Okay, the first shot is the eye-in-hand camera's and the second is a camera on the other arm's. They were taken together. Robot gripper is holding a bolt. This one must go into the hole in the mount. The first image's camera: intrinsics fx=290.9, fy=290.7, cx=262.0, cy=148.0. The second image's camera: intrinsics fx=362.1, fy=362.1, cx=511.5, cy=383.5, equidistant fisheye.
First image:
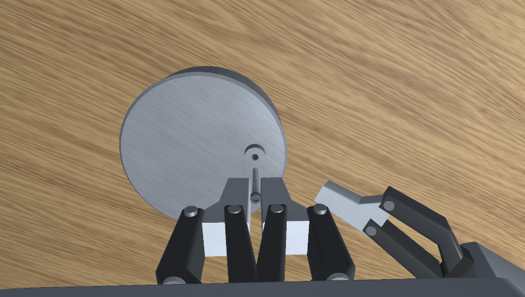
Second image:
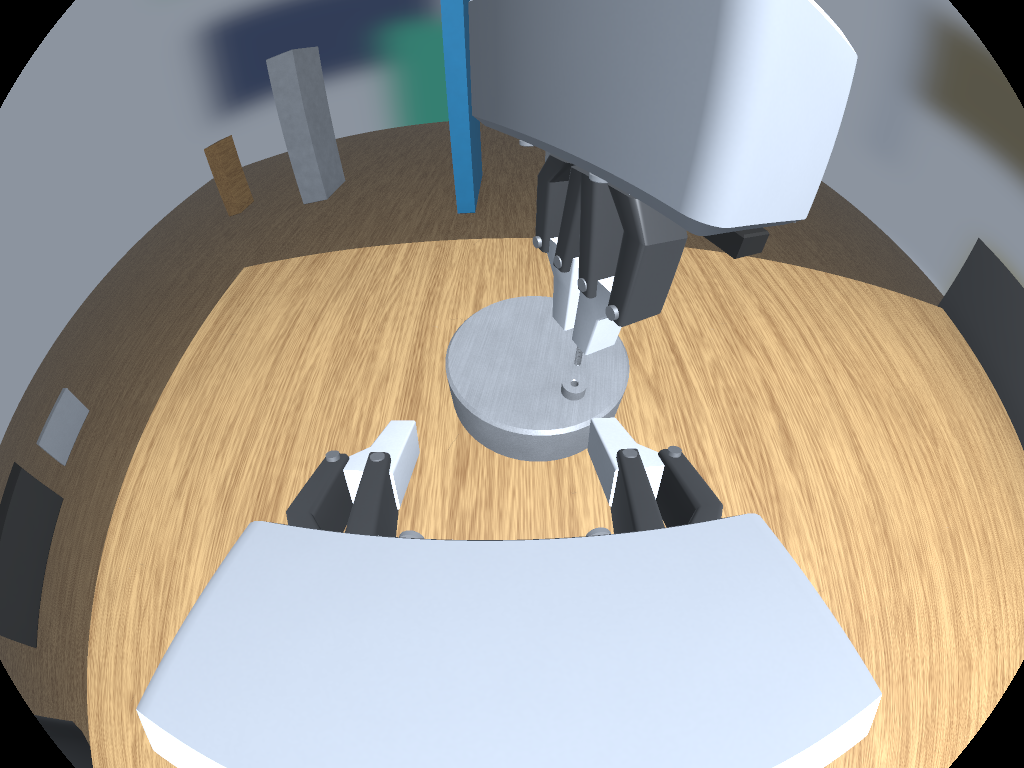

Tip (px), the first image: (255, 170)
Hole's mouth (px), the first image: (254, 157)
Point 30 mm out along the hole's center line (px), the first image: (255, 183)
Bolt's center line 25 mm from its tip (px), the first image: (255, 196)
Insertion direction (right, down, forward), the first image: [-0.03, -0.38, 0.93]
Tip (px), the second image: (577, 363)
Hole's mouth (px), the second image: (574, 383)
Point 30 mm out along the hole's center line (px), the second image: (583, 337)
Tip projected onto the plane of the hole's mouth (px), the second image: (573, 383)
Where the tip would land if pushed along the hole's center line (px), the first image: (255, 158)
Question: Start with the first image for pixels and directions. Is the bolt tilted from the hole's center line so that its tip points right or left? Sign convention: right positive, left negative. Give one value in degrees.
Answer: 0
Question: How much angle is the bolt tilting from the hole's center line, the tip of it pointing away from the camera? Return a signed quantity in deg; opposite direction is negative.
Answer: -1
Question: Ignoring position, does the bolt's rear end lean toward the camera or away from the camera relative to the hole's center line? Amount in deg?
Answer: Away, 1 degree
